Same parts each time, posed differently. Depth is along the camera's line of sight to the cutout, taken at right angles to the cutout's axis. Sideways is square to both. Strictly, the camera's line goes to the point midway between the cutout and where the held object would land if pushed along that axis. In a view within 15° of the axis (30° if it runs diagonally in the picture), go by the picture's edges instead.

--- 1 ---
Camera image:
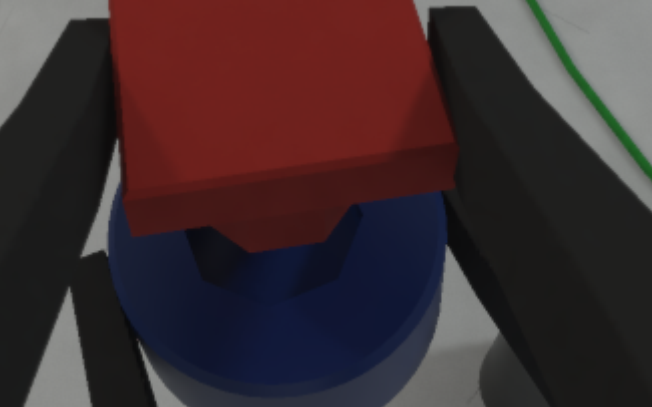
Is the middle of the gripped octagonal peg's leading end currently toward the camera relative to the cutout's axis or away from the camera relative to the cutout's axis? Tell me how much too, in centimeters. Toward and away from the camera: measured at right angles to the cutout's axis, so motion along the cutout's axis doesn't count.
Away, 0.4 cm
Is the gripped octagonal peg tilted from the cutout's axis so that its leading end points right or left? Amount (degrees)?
Left, 3°
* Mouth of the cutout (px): (270, 216)

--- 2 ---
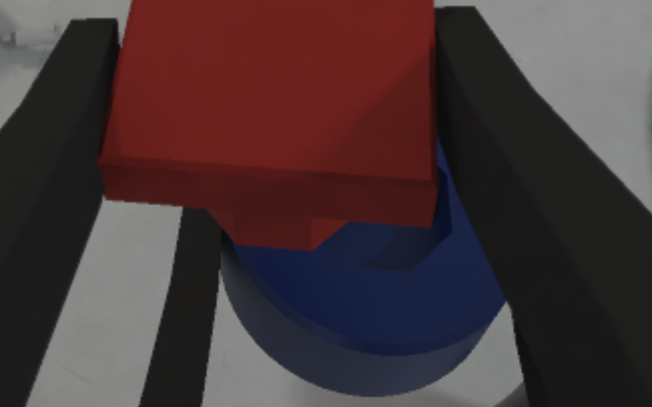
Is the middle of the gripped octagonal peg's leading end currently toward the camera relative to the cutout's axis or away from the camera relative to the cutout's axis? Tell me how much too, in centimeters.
Toward, 1.6 cm
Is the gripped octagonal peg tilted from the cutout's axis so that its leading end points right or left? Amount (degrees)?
Right, 6°
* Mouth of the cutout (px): (374, 196)

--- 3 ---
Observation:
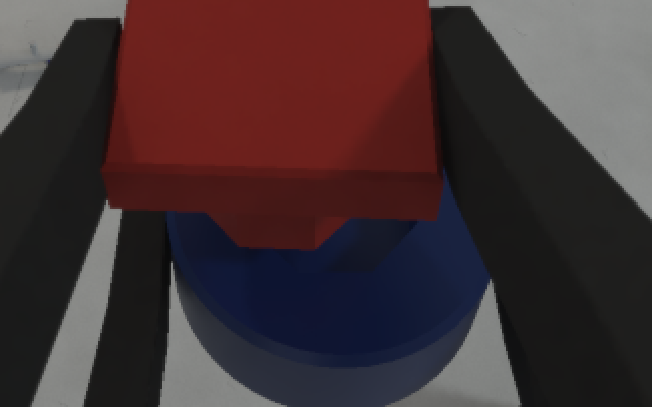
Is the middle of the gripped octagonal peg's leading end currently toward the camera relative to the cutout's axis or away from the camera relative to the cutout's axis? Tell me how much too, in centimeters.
Toward, 0.2 cm
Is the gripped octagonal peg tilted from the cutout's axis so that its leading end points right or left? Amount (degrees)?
Right, 2°
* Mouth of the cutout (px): (329, 191)

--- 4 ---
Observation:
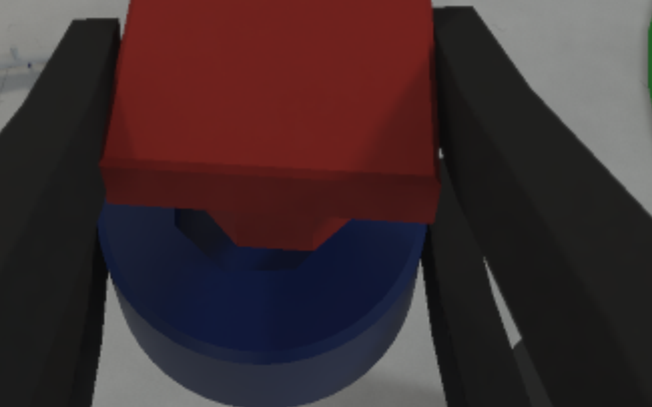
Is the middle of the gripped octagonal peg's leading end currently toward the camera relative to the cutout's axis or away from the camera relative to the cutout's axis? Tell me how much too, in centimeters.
Toward, 0.3 cm
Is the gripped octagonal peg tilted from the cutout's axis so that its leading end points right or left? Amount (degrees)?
0°
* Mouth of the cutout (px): (257, 191)

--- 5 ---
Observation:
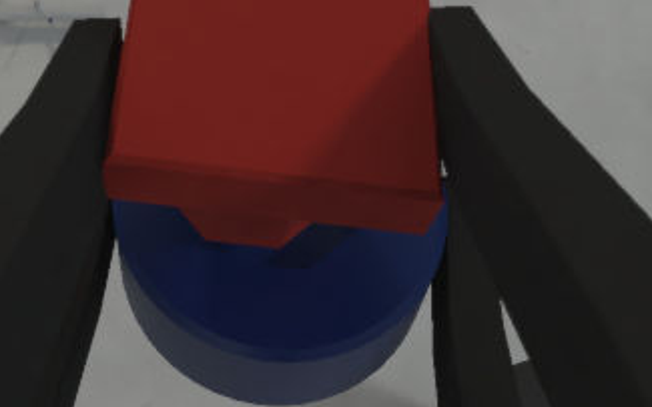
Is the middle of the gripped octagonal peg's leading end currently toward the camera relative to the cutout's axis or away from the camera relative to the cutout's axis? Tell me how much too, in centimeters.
Toward, 0.1 cm
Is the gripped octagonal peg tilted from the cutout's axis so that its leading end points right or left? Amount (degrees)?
Left, 5°
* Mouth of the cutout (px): (277, 185)

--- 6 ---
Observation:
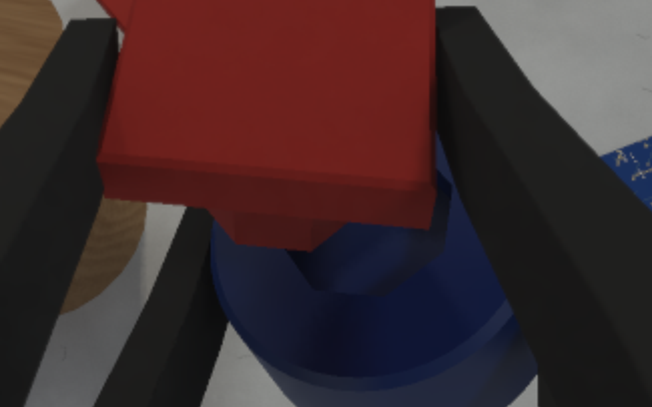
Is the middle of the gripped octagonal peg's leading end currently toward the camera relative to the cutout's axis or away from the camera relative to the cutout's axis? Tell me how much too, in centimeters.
Away, 0.6 cm
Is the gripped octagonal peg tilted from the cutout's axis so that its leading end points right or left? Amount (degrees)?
Left, 14°
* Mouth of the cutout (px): (363, 212)

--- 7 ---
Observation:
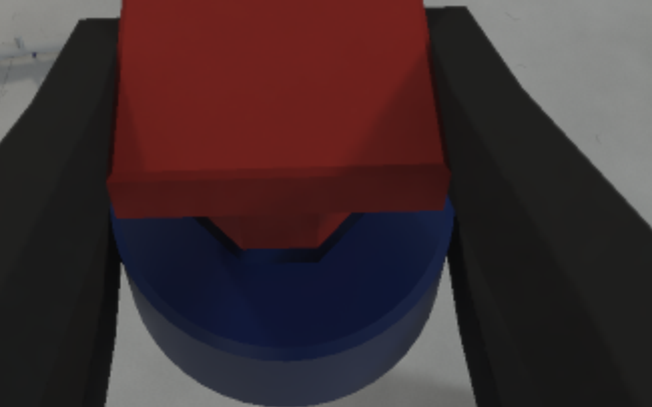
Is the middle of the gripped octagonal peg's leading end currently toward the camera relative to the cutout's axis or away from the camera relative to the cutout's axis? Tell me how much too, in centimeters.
0.0 cm
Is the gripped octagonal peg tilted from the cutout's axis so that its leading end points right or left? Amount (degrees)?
0°
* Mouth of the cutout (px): (277, 180)

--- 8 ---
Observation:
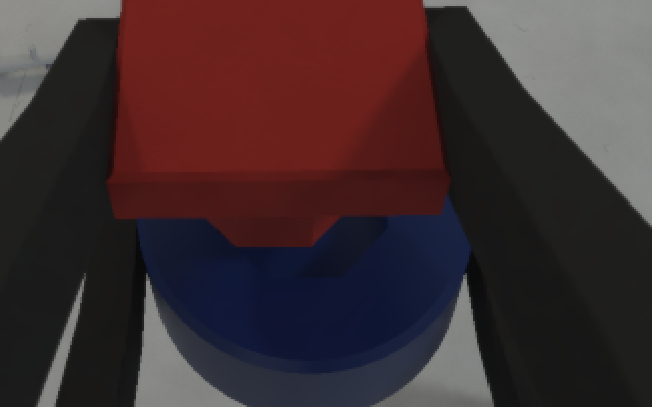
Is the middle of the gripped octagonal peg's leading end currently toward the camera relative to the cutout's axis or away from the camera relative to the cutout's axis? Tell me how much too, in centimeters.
0.0 cm
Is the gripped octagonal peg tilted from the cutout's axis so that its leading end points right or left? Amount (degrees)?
Left, 2°
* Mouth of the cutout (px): (300, 196)
